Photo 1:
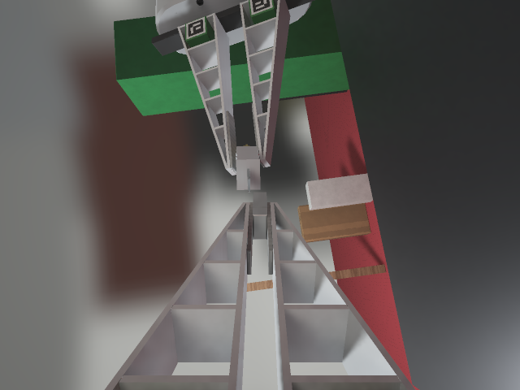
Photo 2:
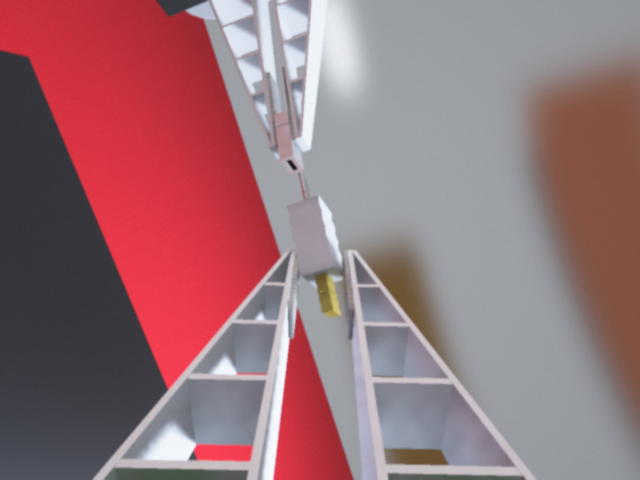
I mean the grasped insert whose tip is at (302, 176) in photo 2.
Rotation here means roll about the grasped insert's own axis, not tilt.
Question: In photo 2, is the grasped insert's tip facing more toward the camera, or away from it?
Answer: Away

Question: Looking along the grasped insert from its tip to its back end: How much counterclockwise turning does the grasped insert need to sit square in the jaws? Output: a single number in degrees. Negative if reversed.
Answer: 18

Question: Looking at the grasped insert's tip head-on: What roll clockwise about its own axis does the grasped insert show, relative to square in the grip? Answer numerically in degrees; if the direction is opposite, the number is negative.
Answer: 18

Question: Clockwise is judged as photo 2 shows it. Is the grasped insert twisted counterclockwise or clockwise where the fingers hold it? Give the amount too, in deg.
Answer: Counterclockwise, 18 degrees
